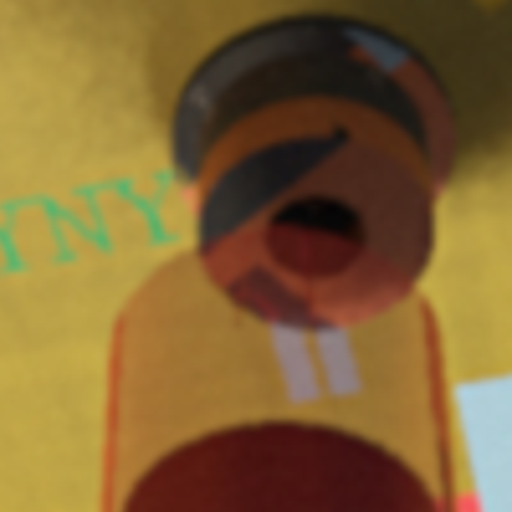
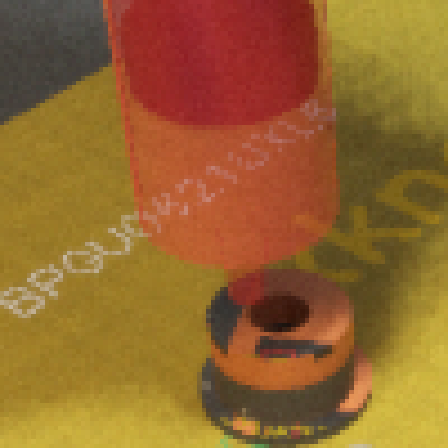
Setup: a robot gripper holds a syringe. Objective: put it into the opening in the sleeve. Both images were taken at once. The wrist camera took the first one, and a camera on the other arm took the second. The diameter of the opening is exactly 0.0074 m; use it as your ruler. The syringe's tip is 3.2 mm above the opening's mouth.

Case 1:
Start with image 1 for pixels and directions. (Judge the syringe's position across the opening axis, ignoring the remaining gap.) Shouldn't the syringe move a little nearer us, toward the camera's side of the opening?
No
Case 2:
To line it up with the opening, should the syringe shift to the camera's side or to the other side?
the other side
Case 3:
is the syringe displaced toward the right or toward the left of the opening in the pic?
toward the left
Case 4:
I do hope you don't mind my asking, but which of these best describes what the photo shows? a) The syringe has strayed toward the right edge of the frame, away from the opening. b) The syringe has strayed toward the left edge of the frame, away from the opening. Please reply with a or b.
b
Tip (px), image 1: (275, 249)
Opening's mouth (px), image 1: (316, 237)
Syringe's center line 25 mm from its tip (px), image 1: (279, 503)
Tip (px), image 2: (248, 294)
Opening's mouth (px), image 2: (279, 313)
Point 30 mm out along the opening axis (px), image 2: (257, 83)
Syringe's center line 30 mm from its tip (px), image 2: (222, 59)
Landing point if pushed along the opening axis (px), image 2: (251, 316)
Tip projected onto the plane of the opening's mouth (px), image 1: (274, 220)
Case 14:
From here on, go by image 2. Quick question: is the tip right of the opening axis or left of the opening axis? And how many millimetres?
Left, 3.3 mm
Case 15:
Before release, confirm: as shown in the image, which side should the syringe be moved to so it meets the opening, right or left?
Right
